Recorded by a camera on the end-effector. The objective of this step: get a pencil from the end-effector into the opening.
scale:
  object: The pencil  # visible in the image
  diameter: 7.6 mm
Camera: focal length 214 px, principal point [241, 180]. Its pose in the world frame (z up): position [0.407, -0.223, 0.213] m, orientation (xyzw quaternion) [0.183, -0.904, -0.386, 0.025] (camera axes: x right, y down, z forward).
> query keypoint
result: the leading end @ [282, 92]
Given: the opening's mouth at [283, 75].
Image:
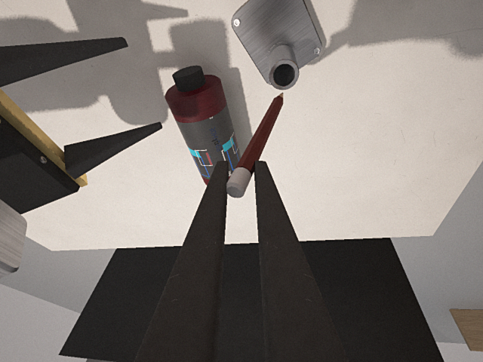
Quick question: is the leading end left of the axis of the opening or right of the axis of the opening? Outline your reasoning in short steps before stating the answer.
Leading end at [282, 92], opening at [283, 75]
Gap along the axis ≈ 0.2 mm
Pushed straight in, it lands at [282, 92]
Its miss has a component of 3.0 px left
Scale that way ≈ 1.41 px/mm
Offset = 3.0 / 1.41 = 2.1 mm
Answer: left

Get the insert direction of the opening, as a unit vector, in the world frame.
[0.00, 0.00, -1.00]

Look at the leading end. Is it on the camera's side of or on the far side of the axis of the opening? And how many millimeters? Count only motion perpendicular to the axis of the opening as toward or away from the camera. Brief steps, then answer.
Leading end at [282, 92], opening at [283, 75]
Gap along the axis ≈ 0.2 mm
Pushed straight in, it lands at [282, 92]
Its miss has a component of 16.5 px away from the camera
Scale that way ≈ 1.37 px/mm
Offset = 16.5 / 1.37 = 12.0 mm
Answer: far side, 12.0 mm

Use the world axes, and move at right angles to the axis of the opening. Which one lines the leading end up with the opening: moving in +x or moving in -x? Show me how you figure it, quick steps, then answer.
Move right ≈ 2.2 mm, along [-0.83, -0.56, 0.00]
Move away from the camera ≈ -12.0 mm, along [-0.56, 0.83, 0.00]
x: 2.2 × -0.83 + -12.0 × -0.56 = 4.9 mm
Answer: +x

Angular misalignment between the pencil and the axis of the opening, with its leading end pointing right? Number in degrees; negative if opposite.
10

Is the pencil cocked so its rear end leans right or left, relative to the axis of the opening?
left

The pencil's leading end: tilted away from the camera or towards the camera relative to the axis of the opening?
away

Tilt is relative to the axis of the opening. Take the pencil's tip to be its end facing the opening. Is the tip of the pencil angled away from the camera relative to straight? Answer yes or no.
yes

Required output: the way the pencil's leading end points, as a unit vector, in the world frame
[-0.22, 0.01, -0.98]
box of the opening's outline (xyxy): [273, 64, 294, 86]
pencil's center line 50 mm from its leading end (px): [269, 119]
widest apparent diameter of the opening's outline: 23 px
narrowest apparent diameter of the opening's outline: 21 px
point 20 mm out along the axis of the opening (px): [285, 86]
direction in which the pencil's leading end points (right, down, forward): [0.30, -0.62, 0.73]
